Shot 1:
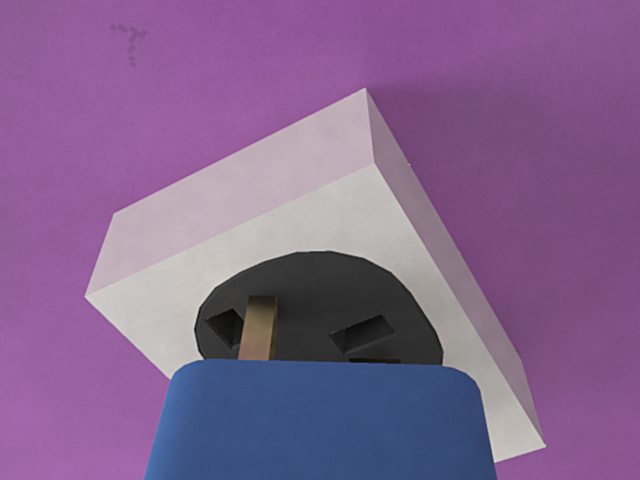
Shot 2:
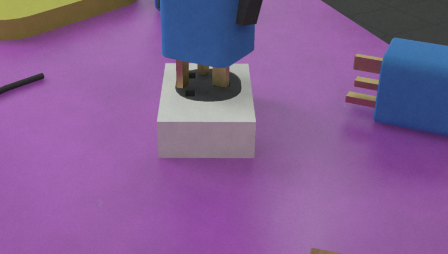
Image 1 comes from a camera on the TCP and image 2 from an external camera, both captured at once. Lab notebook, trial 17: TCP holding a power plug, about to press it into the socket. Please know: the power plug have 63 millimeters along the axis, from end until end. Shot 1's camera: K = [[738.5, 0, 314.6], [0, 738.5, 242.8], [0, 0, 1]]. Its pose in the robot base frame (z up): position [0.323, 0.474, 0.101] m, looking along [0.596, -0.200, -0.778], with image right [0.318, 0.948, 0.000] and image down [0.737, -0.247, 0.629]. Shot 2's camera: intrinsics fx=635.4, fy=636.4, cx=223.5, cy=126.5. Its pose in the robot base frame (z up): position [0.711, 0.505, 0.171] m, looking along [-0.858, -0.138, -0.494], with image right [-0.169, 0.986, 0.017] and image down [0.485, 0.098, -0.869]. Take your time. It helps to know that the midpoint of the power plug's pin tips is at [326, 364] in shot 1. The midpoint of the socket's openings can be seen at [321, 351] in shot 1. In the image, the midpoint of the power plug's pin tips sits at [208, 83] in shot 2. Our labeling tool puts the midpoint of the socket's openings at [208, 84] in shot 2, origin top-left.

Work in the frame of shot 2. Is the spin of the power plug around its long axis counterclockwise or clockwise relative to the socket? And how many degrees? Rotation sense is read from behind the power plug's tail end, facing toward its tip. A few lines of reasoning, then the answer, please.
Across its tip, its midline runs from [190, 79] to [227, 87]
Matched to the socket, that would run from [187, 83] to [229, 83]
So it's rolled about 29° clockwise
Answer: Clockwise, 29°

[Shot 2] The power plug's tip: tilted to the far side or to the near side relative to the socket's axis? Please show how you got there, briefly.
If it were straight, the power plug would be seen about 64° from end-on
It's seen about 68° from end-on
Its tail end leans 68 - 64 = 4° to the far side, so its tip points to the near side
Answer: Near side

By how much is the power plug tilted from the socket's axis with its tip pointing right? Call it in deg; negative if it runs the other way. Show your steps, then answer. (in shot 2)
Tip at [208, 83]
30 mm back along its center line: [208, 29]
If it were straight, that would be at [208, 30]
The difference has a component of 0.3 px left
At about 1.94 px/mm, that's 0.3 / 1.94 = 0.2 mm
Its tail end leans asin(0.2 / 30) = 0° that way
Answer: 0

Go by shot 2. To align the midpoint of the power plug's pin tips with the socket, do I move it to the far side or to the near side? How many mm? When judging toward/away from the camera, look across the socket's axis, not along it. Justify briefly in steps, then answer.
Shot 2: tip at [208, 83], socket at [208, 84]
Shot 1: tip at [326, 364], socket at [321, 351]
Let g be the gap along the axis, d the offset away from shot 2's camera, and s the offset to the right in shot 2
s ≈ 0.0 mm
In shot 2 it looks 0.5 mm out along the axis: 0.9 g + 0.44 d = 0.5
In shot 1 it looks 2.0 mm out along the axis: 0.73 g - 0.6 d - 0.33 s = 2.0
Solving: g = 1.4 mm, d = -1.7 mm
Answer: Far side, 1.7 mm
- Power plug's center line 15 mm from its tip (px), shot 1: [323, 439]
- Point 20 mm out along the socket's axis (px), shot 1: [321, 459]
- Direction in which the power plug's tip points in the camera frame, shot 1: [0.04, -0.58, 0.81]
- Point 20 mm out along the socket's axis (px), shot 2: [208, 49]
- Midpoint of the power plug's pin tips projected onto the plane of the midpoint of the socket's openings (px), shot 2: [208, 85]
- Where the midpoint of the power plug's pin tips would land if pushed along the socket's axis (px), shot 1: [326, 357]

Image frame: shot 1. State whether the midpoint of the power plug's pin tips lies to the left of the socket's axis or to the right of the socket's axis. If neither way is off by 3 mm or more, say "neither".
neither
